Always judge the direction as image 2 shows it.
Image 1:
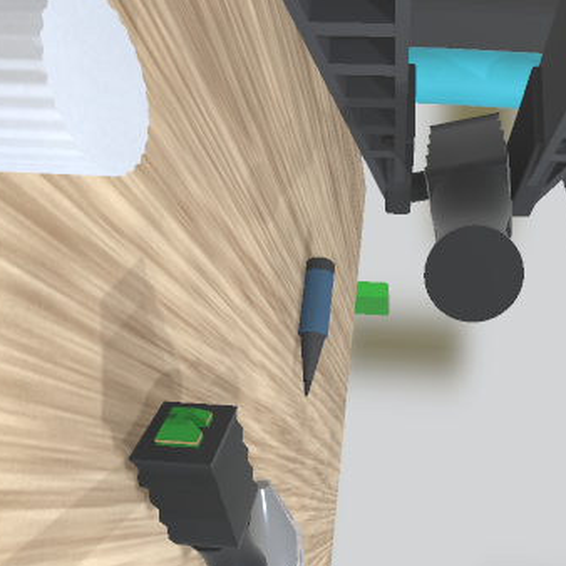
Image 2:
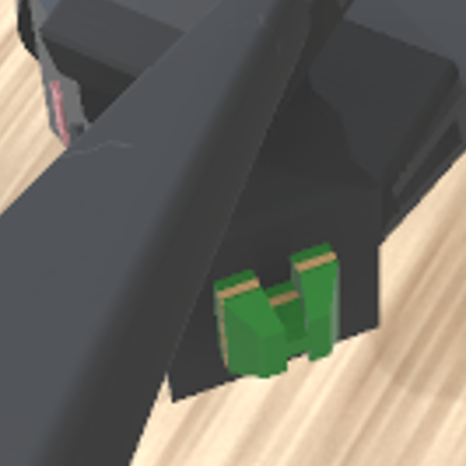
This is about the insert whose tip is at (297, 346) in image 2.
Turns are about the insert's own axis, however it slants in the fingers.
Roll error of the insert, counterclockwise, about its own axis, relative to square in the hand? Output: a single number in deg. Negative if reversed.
-13

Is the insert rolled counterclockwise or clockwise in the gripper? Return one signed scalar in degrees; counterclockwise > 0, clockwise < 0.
-13
